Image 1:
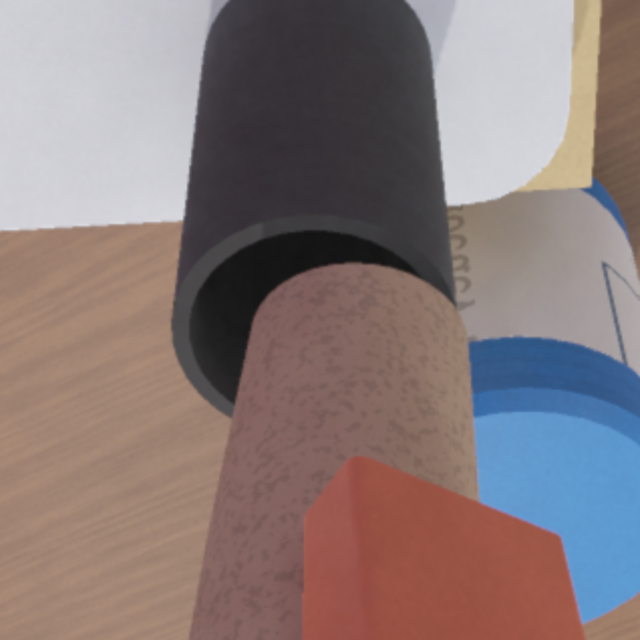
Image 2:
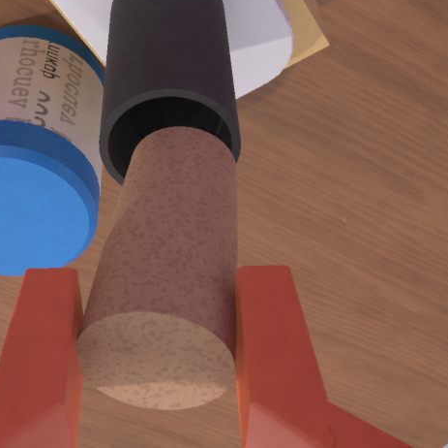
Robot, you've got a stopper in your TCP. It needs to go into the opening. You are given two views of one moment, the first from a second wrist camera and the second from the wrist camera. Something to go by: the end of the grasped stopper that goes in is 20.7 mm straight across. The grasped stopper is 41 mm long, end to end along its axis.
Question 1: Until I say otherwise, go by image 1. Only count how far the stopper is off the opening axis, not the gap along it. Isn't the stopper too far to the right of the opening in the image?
Yes
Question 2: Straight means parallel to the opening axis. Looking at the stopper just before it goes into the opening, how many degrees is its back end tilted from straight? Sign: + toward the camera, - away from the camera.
-6°
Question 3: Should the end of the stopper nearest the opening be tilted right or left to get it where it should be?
left
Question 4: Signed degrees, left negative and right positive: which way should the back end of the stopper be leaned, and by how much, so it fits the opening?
+4°
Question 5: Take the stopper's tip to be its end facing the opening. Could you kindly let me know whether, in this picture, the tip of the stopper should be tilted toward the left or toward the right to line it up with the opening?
The tip should be tilted toward the left.
